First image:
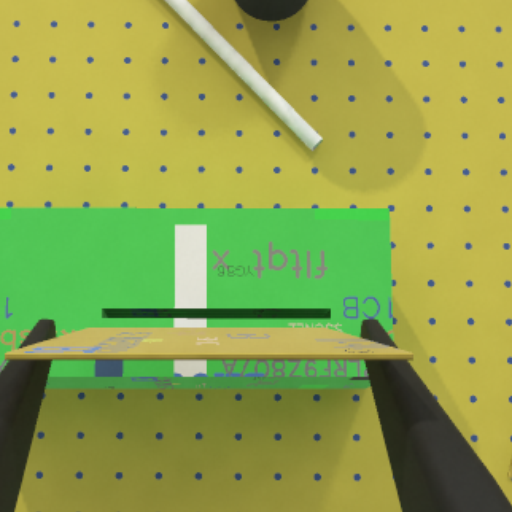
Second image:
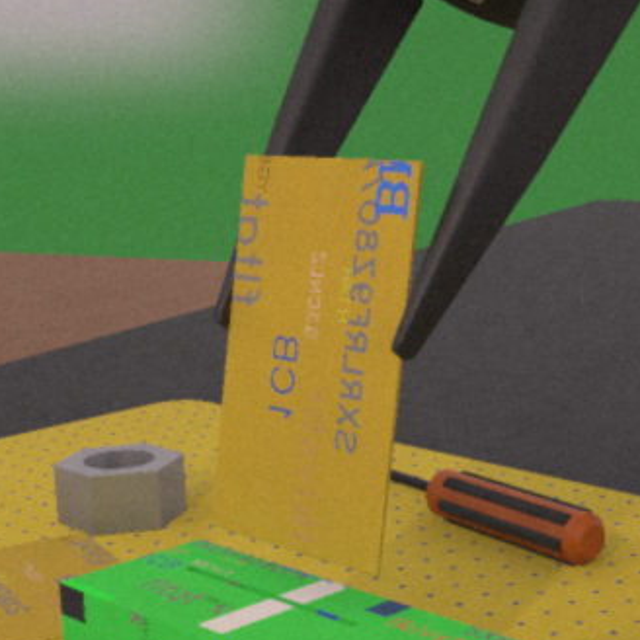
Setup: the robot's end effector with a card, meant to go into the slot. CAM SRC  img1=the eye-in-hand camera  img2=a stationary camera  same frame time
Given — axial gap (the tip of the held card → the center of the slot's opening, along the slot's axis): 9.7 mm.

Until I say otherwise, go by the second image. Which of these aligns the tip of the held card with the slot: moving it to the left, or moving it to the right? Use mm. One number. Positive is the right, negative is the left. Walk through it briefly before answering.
Tip at (290, 549), slot at (267, 594)
Gap along the axis ≈ 9.7 mm
Pushed straight in, it lands at (292, 590)
Its miss has a component of 24.7 px to the right
Scale that way ≈ 4.51 px/mm
Offset = 24.7 / 4.51 = 5.5 mm
Final answer: -5.5
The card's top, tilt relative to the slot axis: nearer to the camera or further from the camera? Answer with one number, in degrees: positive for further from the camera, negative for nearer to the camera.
7
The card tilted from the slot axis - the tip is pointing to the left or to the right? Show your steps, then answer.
Tip at (290, 549)
50 mm back along its center line: (312, 324)
If it were straight, that would be at (280, 326)
The difference has a component of 33.2 px to the right
At about 4.63 px/mm, that's 33.2 / 4.63 = 7.2 mm
Its top leans asin(7.2 / 50) = 8° that way, so its tip points to the left
Final answer: Left
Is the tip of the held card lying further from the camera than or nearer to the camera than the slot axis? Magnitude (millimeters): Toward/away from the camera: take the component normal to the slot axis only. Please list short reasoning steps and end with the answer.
Tip at (290, 549), slot at (267, 594)
Gap along the axis ≈ 9.7 mm
Pushed straight in, it lands at (292, 590)
Its miss has a component of 2.7 px further from the camera
Scale that way ≈ 1.55 px/mm
Offset = 2.7 / 1.55 = 1.7 mm
Final answer: Further, 1.7 mm
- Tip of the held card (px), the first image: (207, 329)
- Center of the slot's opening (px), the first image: (216, 313)
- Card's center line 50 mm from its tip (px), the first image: (208, 341)
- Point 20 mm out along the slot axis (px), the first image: (218, 298)
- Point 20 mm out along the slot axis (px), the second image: (263, 507)
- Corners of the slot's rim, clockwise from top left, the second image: (184, 568), (192, 566), (360, 623), (352, 626)
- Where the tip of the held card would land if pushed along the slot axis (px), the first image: (207, 335)
